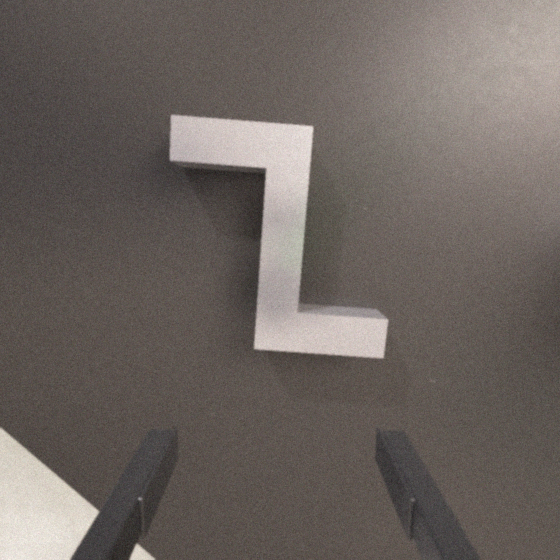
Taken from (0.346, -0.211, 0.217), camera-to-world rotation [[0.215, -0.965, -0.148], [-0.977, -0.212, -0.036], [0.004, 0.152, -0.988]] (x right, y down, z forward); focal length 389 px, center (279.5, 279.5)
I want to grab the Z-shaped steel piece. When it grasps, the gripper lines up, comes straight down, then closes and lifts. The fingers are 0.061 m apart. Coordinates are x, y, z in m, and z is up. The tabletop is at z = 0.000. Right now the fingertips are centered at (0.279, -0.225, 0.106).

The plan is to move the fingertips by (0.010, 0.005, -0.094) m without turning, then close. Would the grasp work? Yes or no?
No

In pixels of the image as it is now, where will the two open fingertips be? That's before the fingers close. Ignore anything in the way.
(217, 326) and (329, 327)

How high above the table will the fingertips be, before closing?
0.011 m

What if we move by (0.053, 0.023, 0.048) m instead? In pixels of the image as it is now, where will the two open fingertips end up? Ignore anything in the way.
(21, 289) and (393, 292)
